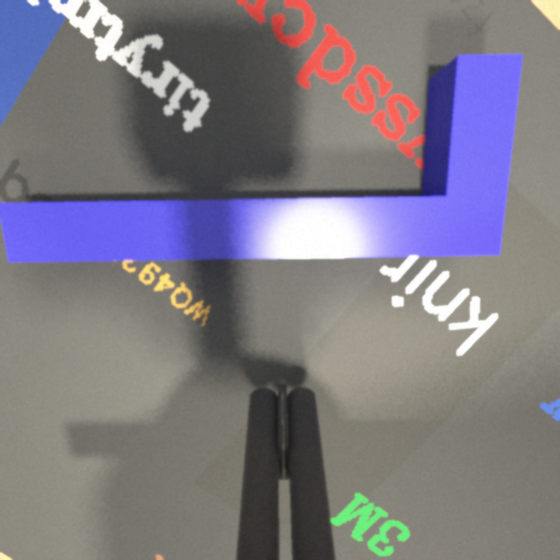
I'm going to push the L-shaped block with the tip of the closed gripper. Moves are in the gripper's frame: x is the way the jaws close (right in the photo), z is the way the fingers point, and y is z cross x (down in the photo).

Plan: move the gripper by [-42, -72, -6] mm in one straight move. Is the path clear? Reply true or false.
true
